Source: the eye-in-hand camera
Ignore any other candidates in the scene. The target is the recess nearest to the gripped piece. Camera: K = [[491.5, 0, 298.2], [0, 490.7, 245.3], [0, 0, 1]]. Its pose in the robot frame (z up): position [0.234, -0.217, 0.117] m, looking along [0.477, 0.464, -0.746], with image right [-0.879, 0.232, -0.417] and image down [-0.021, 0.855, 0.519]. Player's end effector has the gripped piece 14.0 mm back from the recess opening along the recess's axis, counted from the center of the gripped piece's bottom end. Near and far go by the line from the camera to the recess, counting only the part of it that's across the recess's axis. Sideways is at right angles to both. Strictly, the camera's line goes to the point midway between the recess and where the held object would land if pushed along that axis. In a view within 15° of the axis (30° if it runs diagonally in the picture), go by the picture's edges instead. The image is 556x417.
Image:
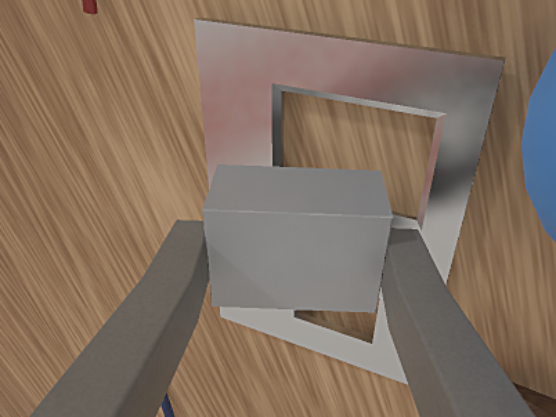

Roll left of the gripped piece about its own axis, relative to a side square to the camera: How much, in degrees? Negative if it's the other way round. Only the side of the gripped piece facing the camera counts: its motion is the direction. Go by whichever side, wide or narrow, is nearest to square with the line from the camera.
0.0
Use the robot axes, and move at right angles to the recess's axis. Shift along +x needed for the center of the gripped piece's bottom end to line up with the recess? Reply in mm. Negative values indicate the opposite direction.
-10.3
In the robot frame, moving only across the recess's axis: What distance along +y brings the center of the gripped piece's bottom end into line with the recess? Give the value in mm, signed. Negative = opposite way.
-8.8
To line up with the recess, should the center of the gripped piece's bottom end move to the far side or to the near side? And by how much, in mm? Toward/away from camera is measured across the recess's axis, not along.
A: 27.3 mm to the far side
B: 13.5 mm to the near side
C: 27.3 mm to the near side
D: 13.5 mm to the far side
B
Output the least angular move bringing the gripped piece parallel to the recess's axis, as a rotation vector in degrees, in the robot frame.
[7, 23, 0]
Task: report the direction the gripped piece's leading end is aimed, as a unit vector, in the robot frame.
[0.38, -0.12, -0.92]
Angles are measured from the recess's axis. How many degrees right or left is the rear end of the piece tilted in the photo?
19.8° right.
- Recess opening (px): (347, 158)
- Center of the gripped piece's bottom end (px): (297, 214)
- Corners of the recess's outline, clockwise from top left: (278, 92), (435, 120), (415, 223), (278, 188)
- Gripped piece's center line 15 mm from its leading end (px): (296, 249)
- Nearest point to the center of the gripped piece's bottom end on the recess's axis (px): (327, 181)
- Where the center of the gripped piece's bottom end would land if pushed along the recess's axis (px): (319, 190)
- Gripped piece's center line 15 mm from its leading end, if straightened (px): (270, 245)
